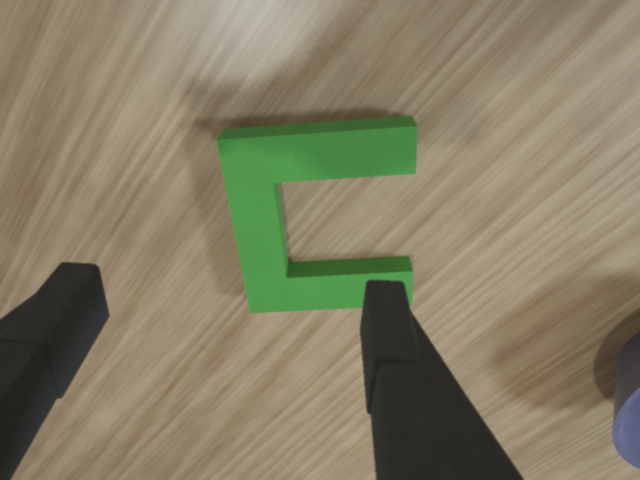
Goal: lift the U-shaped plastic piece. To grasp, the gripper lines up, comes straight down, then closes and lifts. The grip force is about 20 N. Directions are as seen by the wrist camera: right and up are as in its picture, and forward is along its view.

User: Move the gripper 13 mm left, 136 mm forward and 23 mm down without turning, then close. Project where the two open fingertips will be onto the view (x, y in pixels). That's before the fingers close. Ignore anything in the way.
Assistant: [193, 308] and [314, 314]

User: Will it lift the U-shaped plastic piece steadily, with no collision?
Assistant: No
